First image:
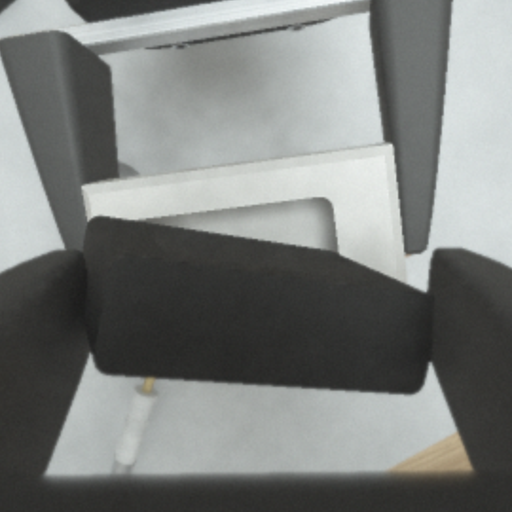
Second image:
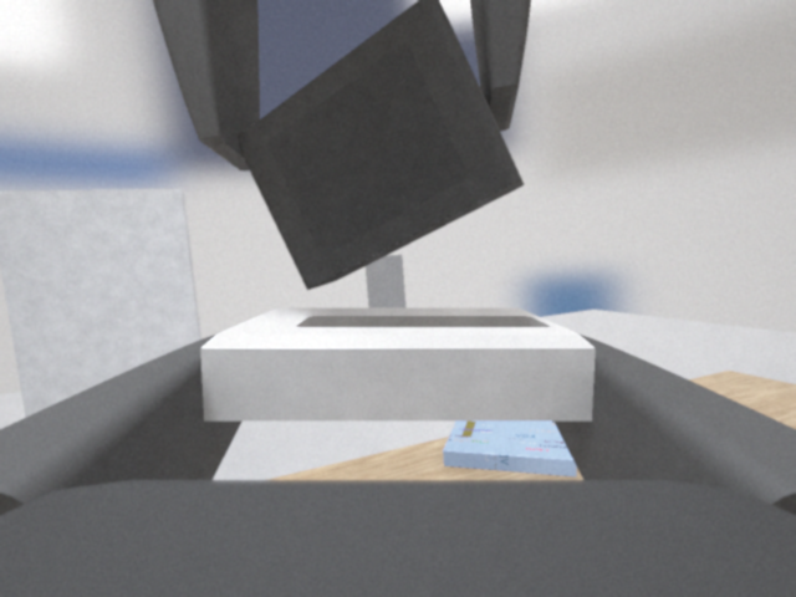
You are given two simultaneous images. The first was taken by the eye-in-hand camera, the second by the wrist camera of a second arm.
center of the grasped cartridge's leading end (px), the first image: (215, 274)
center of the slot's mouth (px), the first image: (219, 247)
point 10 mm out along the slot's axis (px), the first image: (211, 256)
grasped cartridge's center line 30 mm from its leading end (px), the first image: (265, 316)
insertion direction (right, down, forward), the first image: [0.10, -0.16, 0.98]
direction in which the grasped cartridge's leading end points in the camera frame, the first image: [-0.34, -0.16, 0.93]
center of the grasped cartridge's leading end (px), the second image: (411, 239)
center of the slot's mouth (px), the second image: (421, 321)
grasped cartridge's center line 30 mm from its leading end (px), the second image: (354, 118)
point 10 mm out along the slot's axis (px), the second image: (421, 277)
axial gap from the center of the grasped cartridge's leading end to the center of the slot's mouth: 18.3 mm
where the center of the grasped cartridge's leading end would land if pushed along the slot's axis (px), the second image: (411, 319)
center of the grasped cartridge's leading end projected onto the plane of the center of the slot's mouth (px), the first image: (229, 255)
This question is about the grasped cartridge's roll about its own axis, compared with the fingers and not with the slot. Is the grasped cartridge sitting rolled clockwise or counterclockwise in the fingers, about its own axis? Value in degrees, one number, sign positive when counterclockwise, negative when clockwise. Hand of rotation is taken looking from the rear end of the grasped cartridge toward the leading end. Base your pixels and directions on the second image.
-12.1
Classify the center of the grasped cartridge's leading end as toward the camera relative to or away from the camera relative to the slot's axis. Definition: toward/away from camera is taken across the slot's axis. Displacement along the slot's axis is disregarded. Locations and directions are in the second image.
away
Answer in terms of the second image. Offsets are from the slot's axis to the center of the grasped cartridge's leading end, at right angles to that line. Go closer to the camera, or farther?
Closer.
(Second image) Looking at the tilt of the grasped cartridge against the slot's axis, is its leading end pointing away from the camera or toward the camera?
toward
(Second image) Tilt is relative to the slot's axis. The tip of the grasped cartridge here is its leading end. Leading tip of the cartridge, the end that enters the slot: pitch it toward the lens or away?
Away
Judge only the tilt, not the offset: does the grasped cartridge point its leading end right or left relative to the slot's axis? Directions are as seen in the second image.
right
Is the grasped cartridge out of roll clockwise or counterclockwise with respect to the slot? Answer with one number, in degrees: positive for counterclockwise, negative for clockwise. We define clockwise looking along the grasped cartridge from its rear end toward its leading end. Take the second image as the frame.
-19.8
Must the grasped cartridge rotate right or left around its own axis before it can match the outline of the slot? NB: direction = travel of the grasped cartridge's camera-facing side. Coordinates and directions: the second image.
right
